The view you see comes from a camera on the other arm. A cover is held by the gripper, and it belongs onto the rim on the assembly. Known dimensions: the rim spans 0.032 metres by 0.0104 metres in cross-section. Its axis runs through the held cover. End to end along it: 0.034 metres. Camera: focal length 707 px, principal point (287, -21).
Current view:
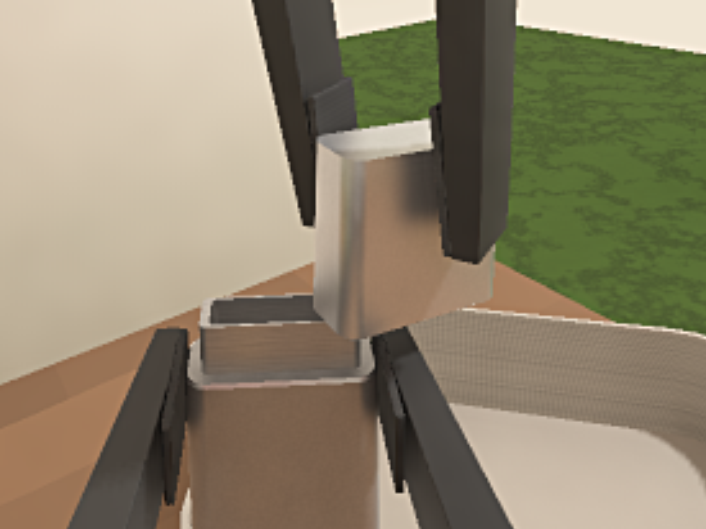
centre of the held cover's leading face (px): (404, 300)
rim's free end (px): (279, 309)
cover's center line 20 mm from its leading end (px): (407, 205)
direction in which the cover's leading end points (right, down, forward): [-0.02, 0.99, 0.10]
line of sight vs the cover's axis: 60.2 degrees
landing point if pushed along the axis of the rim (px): (404, 304)
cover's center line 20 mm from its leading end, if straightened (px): (403, 206)
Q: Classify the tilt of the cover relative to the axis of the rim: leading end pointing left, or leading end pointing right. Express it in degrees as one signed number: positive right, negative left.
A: -2.5
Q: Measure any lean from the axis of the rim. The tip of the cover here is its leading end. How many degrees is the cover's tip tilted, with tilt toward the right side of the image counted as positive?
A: -2.5°
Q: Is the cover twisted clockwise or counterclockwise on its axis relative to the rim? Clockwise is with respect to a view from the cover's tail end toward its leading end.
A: counterclockwise
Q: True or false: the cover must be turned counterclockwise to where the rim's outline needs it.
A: False
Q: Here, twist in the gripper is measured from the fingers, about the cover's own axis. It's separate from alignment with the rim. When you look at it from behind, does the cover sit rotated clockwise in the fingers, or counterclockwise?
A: clockwise
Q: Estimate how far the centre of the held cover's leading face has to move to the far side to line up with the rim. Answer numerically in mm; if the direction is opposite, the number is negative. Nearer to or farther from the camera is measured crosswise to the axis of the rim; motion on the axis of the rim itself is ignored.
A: -2.0
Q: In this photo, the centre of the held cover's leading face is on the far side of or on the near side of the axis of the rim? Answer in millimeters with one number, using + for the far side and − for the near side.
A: 2.0
